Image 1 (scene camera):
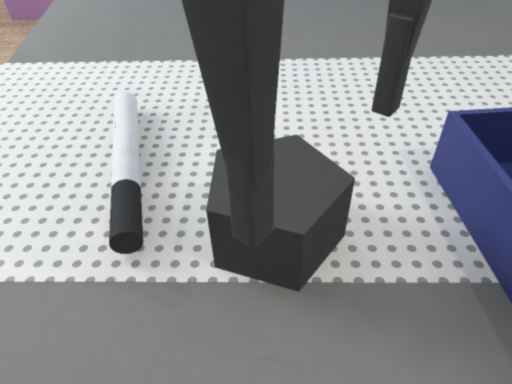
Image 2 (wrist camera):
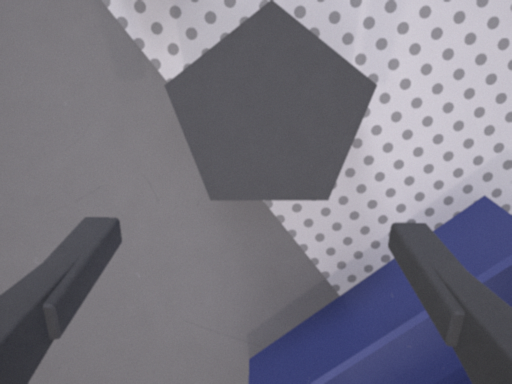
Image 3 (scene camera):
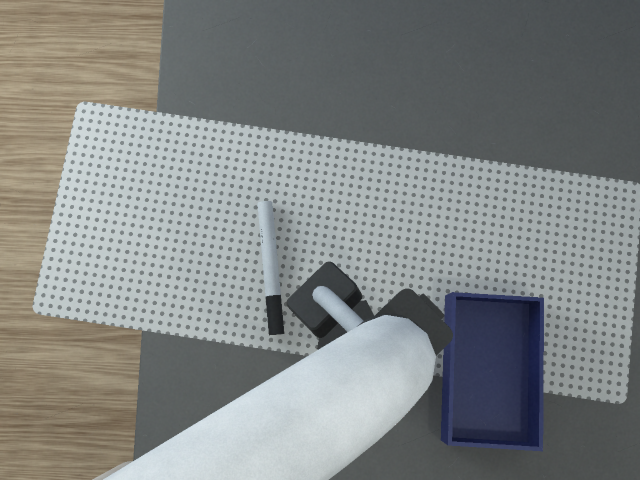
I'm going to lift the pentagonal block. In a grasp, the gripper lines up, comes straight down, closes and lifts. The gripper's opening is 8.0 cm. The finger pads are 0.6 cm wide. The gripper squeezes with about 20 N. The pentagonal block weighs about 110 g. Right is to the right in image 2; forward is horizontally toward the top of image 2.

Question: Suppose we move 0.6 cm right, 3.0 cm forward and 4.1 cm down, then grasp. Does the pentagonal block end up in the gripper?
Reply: Yes

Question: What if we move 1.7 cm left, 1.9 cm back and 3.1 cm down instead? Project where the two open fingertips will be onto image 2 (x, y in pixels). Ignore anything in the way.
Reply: (109, 236) and (315, 240)

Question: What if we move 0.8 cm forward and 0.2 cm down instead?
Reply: (119, 203) and (390, 207)
